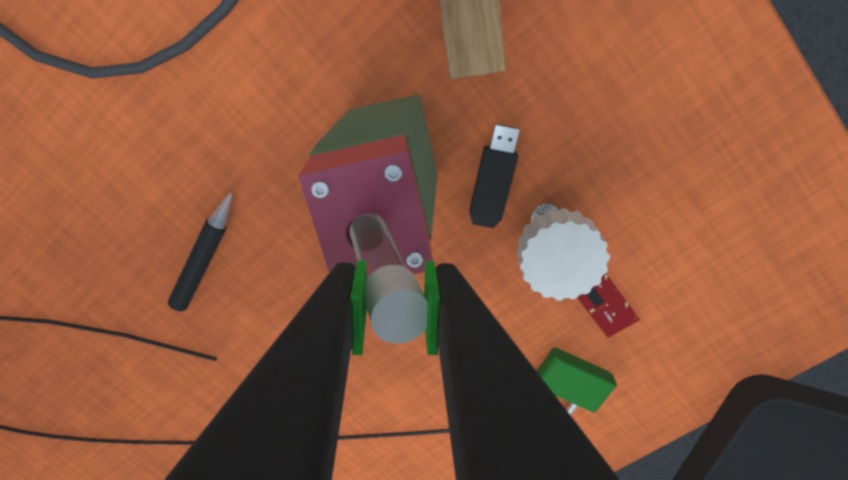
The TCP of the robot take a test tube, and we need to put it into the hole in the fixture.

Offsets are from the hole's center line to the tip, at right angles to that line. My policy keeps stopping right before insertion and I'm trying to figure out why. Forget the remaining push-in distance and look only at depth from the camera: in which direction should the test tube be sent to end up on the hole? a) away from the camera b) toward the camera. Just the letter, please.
a
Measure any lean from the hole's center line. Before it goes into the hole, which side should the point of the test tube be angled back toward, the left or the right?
It should be angled back toward the right.
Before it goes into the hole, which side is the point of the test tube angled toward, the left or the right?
It's angled toward the left.
